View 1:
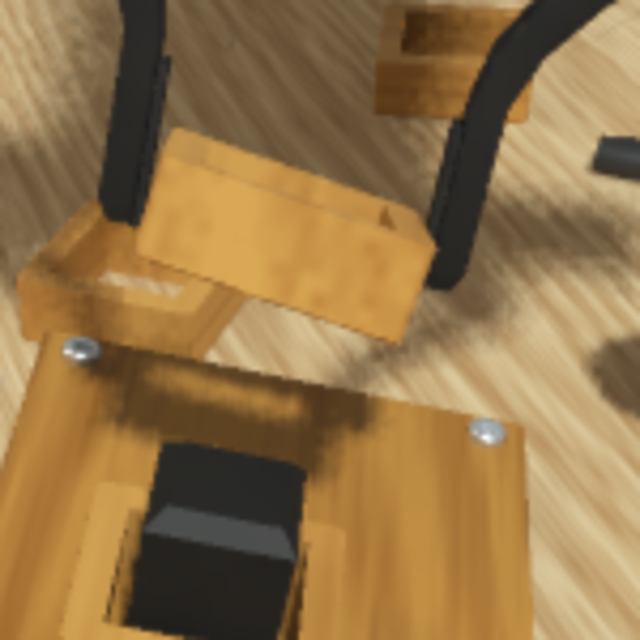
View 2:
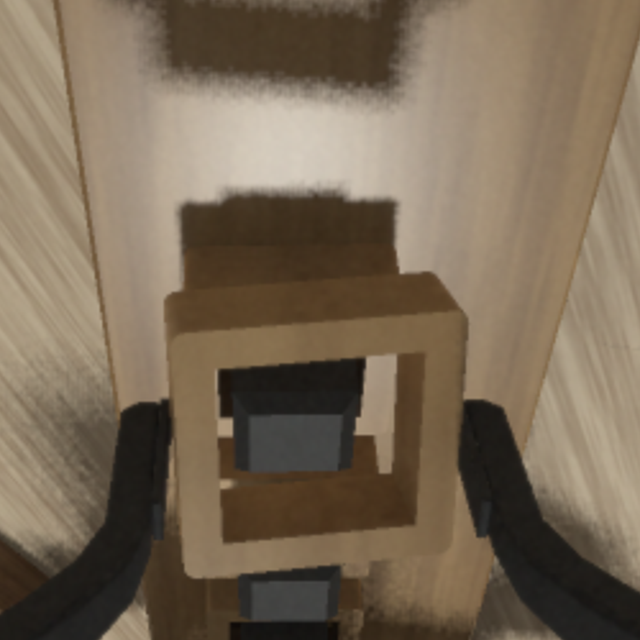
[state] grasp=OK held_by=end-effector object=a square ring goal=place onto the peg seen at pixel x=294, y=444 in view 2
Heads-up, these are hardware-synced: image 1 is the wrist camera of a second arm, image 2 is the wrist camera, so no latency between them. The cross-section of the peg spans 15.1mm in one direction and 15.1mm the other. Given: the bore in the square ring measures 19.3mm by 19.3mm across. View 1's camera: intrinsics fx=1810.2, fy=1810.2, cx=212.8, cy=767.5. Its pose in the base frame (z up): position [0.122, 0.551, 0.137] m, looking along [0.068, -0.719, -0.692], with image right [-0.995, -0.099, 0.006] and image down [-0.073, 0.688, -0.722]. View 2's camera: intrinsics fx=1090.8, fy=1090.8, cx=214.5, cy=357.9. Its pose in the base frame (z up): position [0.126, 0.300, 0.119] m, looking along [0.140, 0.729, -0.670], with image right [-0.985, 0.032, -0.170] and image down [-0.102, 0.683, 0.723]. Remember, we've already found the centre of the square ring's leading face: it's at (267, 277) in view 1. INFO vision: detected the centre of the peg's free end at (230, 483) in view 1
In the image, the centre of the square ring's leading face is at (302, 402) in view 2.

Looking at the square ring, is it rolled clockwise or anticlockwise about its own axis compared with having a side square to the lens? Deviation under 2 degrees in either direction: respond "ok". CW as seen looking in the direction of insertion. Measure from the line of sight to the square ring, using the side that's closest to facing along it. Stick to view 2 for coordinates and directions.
clockwise
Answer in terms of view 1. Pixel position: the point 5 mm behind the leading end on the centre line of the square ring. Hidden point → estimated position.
(283, 229)
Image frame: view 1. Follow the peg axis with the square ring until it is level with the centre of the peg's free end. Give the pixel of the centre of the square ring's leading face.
(247, 370)
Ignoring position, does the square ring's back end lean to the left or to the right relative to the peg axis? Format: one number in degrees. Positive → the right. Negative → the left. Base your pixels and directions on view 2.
8.5
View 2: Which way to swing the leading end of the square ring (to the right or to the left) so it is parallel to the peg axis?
right
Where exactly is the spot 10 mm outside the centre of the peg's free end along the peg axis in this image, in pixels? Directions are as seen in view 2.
(298, 511)
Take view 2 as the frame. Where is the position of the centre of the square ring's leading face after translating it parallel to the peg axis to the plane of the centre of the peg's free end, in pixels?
(297, 325)
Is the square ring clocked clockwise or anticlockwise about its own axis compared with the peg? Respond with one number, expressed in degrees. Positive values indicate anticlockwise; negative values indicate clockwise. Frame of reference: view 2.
-0.6
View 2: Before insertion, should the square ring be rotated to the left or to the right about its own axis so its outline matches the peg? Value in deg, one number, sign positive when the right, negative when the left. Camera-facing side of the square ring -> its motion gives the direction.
-0.6
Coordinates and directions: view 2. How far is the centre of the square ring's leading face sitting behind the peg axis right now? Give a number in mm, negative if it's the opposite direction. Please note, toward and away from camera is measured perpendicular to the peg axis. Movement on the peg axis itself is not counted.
-20.6
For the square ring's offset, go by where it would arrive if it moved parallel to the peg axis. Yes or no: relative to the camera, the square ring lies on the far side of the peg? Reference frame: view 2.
No
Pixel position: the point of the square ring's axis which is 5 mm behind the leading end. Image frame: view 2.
(311, 426)
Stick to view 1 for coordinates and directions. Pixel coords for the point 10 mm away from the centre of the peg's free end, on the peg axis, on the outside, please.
(249, 396)
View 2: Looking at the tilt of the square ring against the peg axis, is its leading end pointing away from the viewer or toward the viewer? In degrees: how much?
away, 19.1 degrees
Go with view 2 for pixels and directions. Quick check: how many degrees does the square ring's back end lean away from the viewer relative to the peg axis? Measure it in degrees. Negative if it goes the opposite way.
-19.1
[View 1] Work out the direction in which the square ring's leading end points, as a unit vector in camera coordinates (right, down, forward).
[-0.31, 0.86, 0.40]
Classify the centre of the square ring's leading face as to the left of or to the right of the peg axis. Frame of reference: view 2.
right
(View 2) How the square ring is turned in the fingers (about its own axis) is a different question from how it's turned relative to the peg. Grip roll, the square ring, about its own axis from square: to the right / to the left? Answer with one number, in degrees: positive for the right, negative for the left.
-1.2
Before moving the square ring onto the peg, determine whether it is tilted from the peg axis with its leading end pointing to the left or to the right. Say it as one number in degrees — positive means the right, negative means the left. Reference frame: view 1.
-6.9
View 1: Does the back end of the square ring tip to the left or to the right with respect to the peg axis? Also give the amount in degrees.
right, 6.9 degrees
